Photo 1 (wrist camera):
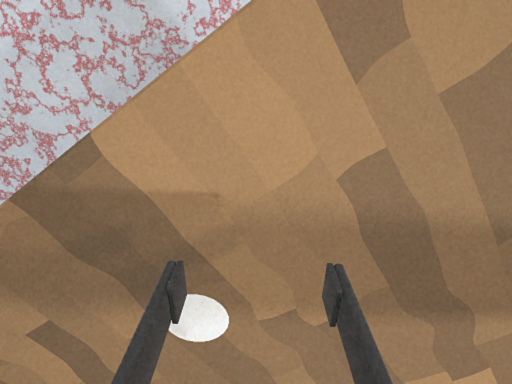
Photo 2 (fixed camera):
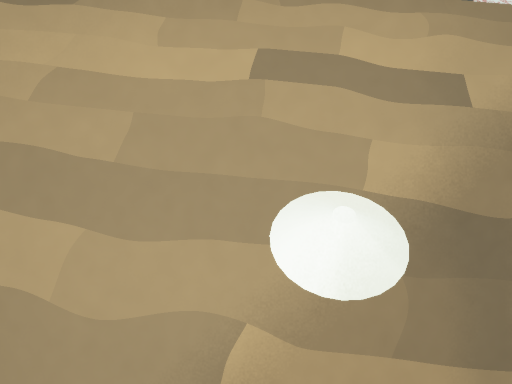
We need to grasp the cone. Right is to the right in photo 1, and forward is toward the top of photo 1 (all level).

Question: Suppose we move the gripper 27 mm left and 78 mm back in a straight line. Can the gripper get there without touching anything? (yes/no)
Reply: yes
